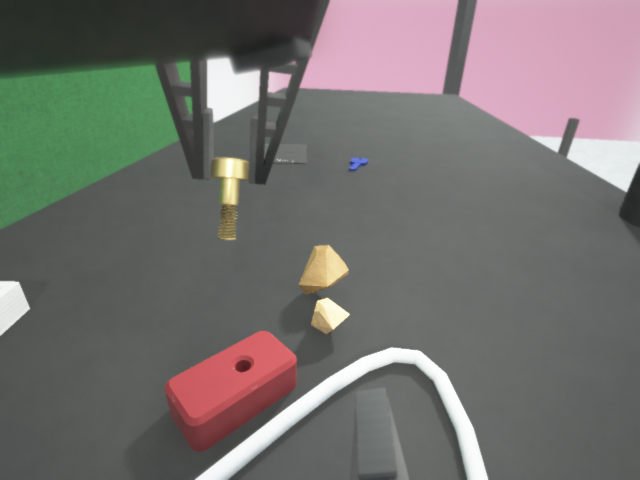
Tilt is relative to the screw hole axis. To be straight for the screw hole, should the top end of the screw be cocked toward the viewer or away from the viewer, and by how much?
Toward the viewer, 23°
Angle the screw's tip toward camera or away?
away
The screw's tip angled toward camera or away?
toward
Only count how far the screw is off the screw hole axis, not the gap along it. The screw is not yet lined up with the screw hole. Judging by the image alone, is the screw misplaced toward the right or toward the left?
Toward the left
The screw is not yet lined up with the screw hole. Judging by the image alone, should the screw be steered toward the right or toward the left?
Toward the right
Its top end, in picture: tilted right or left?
right
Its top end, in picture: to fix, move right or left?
left
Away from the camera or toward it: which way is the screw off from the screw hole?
toward
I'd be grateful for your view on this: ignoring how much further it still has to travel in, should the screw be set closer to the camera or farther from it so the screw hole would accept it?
farther
